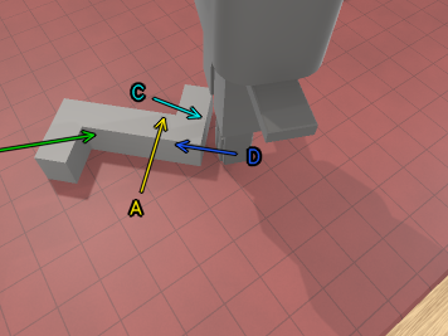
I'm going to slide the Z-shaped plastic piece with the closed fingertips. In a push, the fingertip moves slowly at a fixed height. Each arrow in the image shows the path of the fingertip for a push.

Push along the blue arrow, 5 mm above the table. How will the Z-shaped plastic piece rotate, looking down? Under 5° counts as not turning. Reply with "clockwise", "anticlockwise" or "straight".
straight
